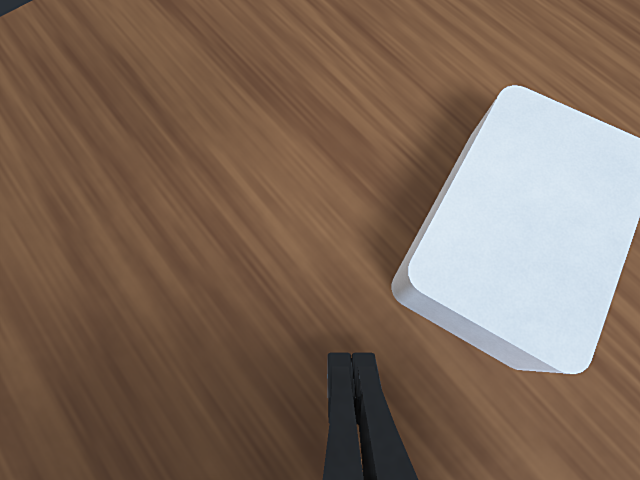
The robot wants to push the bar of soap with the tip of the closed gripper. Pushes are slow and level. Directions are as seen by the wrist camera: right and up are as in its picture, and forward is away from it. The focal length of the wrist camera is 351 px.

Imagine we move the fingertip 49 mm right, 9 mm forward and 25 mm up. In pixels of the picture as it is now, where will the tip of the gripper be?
(492, 280)

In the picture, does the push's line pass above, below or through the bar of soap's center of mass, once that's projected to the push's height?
Below it

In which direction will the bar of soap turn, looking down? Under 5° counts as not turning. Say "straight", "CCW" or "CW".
CCW

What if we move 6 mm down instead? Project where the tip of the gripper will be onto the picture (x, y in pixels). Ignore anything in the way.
(350, 385)
